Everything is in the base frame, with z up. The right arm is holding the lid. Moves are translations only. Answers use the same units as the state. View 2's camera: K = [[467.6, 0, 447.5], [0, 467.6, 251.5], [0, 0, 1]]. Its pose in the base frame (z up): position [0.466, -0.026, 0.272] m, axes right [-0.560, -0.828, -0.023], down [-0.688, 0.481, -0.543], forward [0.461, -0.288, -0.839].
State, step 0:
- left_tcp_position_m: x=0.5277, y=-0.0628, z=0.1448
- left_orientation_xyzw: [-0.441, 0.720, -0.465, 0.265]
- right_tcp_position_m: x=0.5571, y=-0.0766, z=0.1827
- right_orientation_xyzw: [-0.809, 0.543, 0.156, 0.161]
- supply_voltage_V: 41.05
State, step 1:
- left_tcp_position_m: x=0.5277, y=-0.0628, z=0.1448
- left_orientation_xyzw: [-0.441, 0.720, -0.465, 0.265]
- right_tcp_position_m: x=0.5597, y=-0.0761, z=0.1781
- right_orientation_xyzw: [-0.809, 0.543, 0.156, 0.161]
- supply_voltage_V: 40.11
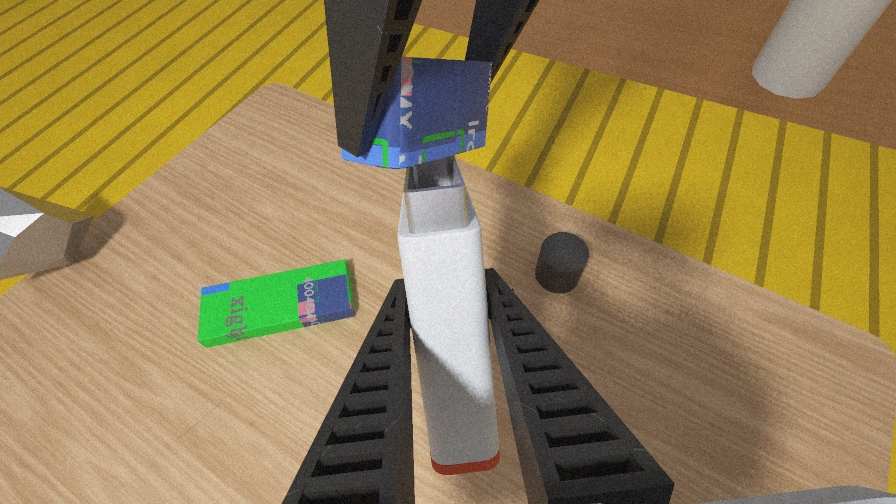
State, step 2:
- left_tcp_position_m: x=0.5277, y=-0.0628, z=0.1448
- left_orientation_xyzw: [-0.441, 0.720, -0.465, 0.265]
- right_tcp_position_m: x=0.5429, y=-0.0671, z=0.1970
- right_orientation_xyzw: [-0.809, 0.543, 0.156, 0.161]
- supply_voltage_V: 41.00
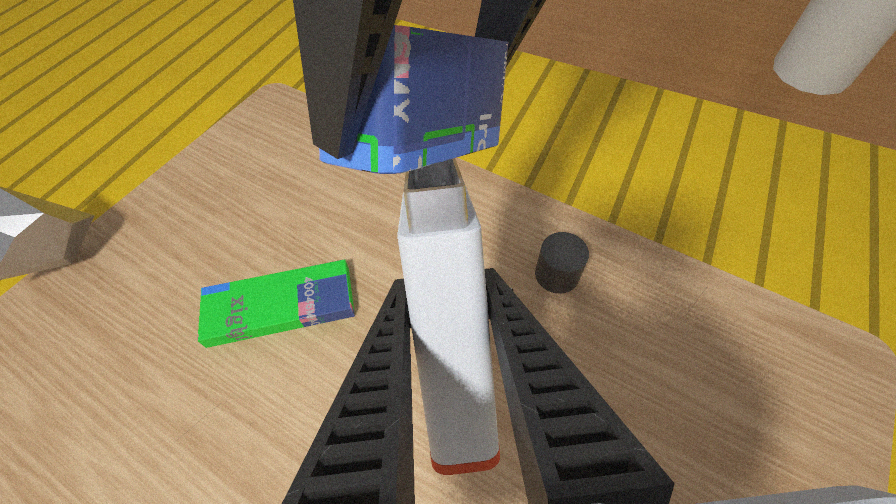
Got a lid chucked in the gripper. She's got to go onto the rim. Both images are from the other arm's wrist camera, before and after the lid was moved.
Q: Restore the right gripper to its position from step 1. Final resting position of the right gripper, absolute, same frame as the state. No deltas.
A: x=0.5597, y=-0.0761, z=0.1781
